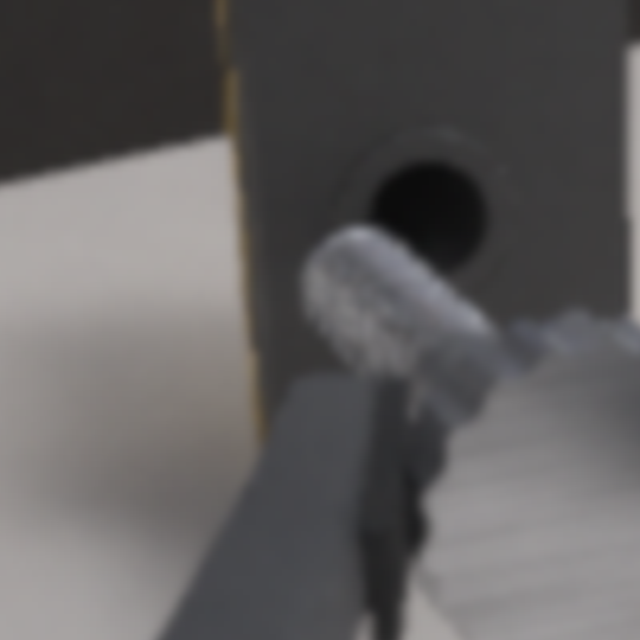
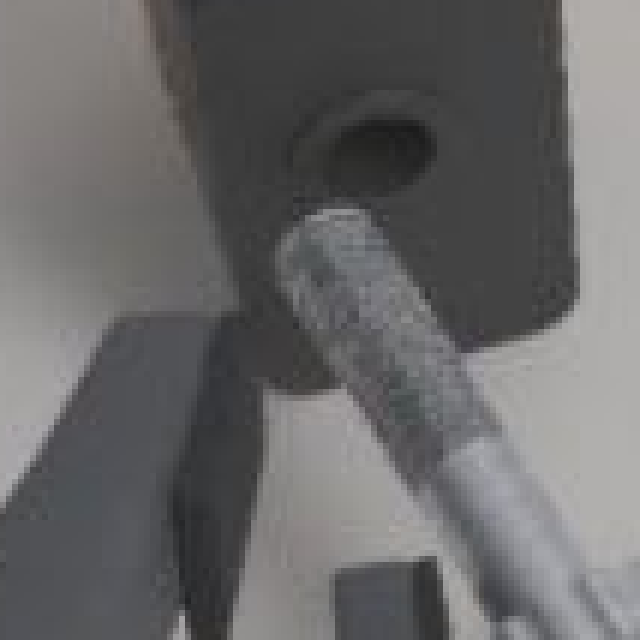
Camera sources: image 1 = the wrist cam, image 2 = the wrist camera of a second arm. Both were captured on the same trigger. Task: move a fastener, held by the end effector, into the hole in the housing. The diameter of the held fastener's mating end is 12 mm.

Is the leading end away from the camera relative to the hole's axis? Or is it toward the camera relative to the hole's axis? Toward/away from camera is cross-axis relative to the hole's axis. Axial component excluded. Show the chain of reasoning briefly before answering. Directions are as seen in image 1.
Image 1: leading end at (356, 285), hole at (428, 219)
Image 2: leading end at (322, 246), hole at (378, 157)
Let g be the gap along the axis, d the offset away from image 1's camera, and s the offset to the right in image 1
s ≈ -9.3 mm
In image 1 it looks 2.9 mm out along the axis: 0.3 g + 0.95 d + 0.06 s = 2.9
In image 2 it looks 6.9 mm out along the axis: 0.76 g + 0.64 d - 0.12 s = 6.9
Solving: g = 6.2 mm, d = 1.7 mm
Answer: away
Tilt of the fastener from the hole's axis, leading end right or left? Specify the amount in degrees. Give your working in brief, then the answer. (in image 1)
Leading end at (356, 285)
50 mm back along its center line: (524, 446)
If it were straight, that would be at (418, 463)
The difference has a component of 105.2 px right
At about 12.05 px/mm, that's 105.2 / 12.05 = 8.7 mm
Its back end leans asin(8.7 / 50) = 10° that way, so its leading end points left
Answer: left, 10°
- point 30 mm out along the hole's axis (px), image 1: (470, 307)
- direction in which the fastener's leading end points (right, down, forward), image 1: [-0.39, -0.34, 0.86]
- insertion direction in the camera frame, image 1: [-0.22, -0.37, 0.91]
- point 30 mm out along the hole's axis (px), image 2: (456, 370)
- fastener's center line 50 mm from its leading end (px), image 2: (538, 589)
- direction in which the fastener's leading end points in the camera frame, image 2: [-0.49, -0.70, 0.52]
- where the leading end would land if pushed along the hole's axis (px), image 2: (307, 204)
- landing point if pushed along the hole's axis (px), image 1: (350, 268)
